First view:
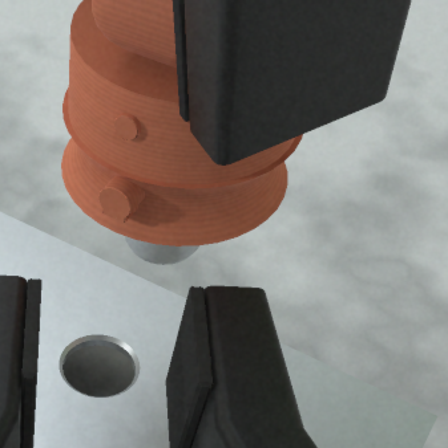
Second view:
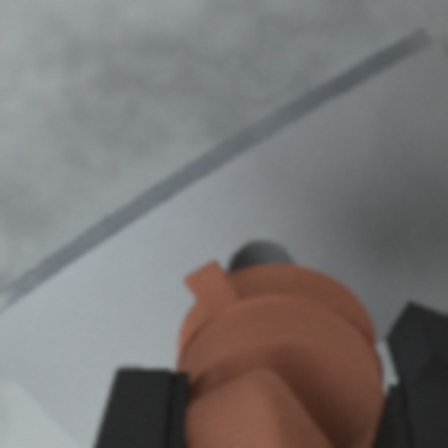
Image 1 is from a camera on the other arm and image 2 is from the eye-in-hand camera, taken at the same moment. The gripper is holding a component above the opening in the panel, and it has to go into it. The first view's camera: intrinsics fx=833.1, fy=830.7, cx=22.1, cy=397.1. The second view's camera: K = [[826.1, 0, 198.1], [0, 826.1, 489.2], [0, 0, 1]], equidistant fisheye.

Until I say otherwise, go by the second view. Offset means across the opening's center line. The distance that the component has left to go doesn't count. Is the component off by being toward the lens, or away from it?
Toward the lens, 7.5 mm.
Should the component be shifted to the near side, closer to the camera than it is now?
No
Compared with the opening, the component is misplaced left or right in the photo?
Right
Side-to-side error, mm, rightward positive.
2.0 mm
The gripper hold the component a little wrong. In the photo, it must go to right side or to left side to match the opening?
Left side
